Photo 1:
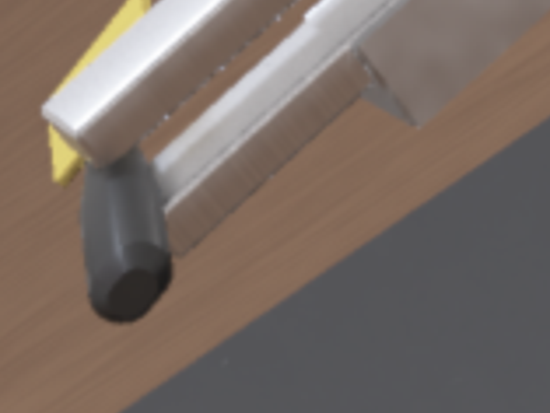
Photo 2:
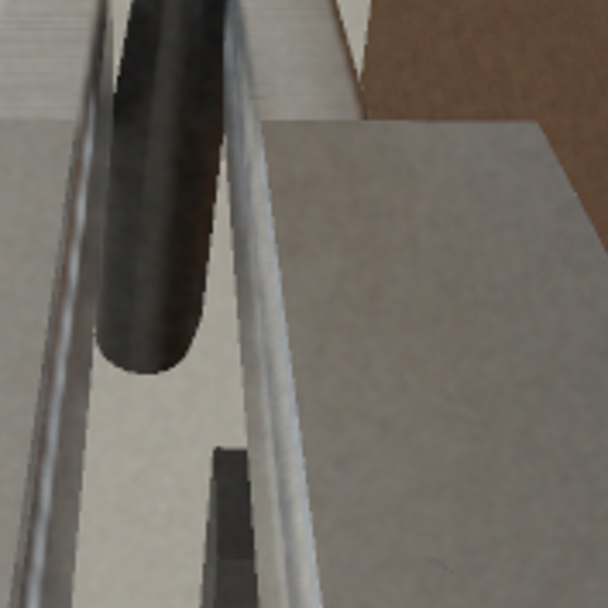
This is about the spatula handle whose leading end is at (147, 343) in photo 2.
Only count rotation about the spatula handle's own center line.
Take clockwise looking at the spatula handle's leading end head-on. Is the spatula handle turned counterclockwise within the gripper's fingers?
yes
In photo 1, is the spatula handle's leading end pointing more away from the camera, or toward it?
toward
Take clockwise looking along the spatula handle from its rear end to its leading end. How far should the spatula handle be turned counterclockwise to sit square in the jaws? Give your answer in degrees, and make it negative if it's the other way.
17.0
